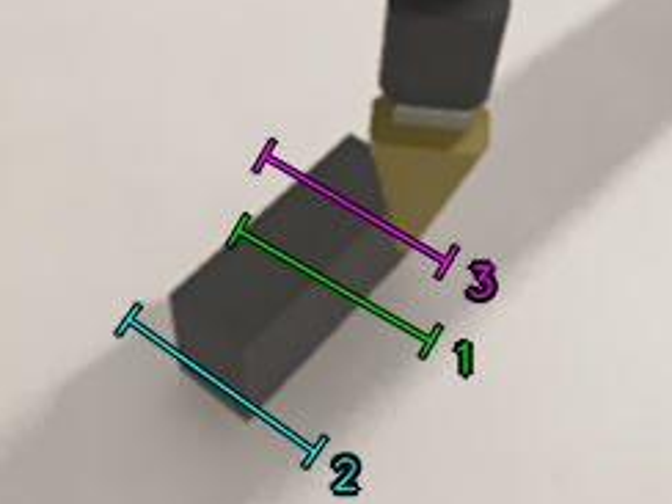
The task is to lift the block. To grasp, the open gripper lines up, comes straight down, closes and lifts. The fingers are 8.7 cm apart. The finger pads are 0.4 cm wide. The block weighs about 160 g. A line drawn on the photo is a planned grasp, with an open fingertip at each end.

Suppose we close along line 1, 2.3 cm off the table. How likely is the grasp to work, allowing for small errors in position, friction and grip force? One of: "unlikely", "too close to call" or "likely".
likely
